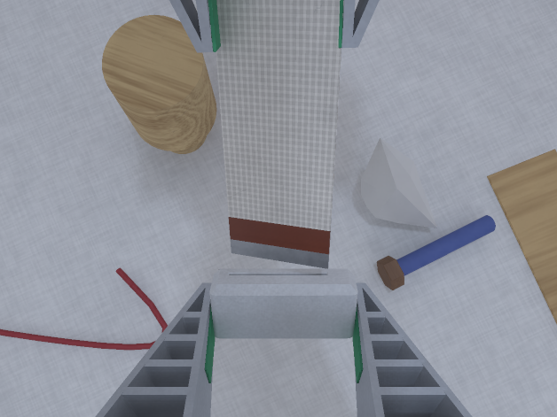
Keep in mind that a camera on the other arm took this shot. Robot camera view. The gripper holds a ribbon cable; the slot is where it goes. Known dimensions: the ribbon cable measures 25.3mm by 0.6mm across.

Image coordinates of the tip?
[278, 260]

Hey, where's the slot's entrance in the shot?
[277, 273]

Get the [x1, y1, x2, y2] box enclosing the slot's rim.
[229, 272, 326, 274]

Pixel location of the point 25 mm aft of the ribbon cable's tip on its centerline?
[277, 160]

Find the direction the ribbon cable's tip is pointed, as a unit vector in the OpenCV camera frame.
[0.00, 0.80, 0.60]

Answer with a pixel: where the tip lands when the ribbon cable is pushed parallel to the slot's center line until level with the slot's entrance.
[278, 282]

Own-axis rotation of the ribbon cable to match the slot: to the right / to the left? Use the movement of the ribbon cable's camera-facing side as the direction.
right

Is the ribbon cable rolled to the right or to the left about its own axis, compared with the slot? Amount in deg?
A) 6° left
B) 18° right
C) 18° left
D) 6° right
C

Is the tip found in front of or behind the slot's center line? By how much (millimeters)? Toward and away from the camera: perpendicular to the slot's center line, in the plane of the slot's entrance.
in front, 4.1 mm

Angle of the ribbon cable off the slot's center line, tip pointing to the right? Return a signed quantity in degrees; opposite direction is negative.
0

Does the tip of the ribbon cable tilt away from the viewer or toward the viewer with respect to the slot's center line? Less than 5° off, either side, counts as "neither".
neither

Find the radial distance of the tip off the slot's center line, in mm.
4.1 mm
